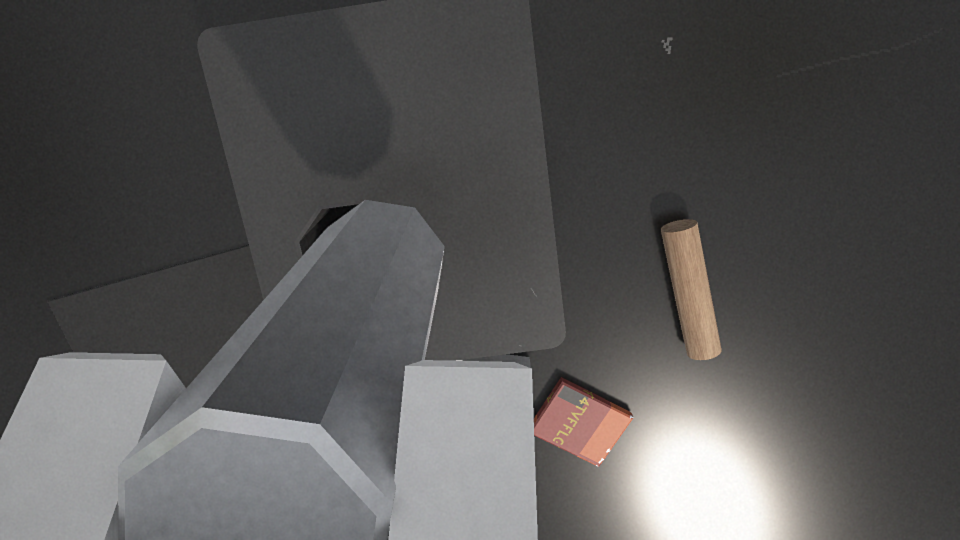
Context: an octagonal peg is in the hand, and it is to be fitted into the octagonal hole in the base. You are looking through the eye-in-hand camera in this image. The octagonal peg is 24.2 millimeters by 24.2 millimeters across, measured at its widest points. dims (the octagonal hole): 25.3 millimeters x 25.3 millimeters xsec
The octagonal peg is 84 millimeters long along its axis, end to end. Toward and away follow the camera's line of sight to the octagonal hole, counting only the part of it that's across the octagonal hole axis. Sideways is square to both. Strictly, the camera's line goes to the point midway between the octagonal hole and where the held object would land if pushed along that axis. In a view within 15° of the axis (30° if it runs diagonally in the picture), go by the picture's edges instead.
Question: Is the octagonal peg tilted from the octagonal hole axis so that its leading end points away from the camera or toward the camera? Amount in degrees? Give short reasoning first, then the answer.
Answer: Leading end at [384, 258]
50 mm back along its center line: [331, 367]
If it were straight, that would be at [331, 367]
The difference has a component of 0.0 px away from the camera
At about 6.54 px/mm, that's 0.0 / 6.54 = 0.0 mm
Its tail end leans asin(0.0 / 50) = 0° that way
Final answer: 0°
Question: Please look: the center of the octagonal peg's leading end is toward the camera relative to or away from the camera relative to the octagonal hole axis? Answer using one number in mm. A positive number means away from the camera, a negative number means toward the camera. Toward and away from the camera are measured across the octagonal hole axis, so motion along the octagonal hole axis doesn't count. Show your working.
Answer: Leading end at [384, 258], octagonal hole at [352, 256]
Gap along the axis ≈ 27.0 mm
Pushed straight in, it lands at [399, 225]
Its miss has a component of 49.6 px toward the camera
Scale that way ≈ 3.82 px/mm
Offset = 49.6 / 3.82 = 13.0 mm
Final answer: -13.0
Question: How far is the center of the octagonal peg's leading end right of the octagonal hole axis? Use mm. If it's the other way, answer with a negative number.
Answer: 6.5
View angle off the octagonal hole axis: 20°
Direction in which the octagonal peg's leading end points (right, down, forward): [0.01, -0.32, 0.95]
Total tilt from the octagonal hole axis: 0°
